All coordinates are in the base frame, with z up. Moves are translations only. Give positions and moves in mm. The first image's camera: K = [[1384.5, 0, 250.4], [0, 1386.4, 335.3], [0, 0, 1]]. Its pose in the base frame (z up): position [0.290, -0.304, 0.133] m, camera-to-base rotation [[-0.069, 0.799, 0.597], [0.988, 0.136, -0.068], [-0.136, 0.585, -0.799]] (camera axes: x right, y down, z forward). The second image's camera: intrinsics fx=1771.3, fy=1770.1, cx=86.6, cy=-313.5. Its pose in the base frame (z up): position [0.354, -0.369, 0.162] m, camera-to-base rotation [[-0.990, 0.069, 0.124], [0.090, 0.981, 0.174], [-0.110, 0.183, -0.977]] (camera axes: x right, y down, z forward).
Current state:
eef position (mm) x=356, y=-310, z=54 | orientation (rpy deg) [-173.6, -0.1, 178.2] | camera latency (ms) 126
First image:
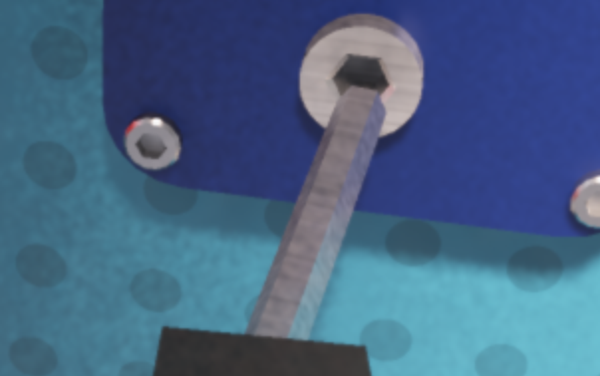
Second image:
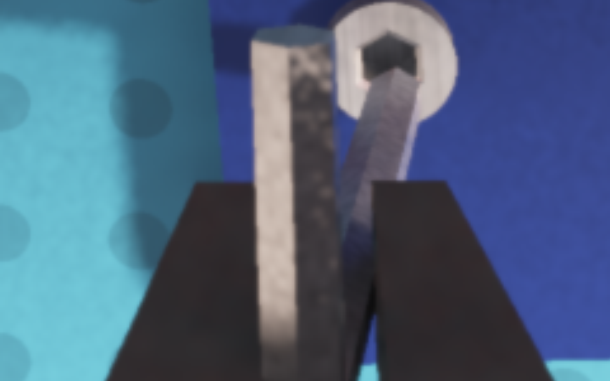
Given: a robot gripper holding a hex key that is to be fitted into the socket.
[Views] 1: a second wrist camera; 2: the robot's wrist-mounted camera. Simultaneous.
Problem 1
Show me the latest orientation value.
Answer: [-173.6, -0.1, 178.2]
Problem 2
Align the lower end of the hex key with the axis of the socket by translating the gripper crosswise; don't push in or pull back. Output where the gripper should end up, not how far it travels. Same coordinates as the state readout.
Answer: x=356, y=-311, z=54
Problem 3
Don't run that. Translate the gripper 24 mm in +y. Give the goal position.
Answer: x=356, y=-286, z=54
